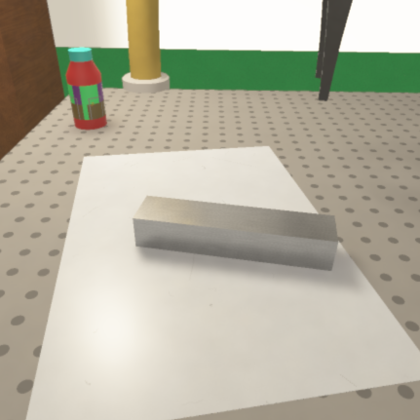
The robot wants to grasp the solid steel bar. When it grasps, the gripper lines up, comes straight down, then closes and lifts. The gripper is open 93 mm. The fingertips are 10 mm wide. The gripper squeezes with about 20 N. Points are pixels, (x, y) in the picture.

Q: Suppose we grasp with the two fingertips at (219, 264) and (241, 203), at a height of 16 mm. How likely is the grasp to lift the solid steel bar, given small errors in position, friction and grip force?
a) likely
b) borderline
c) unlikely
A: b
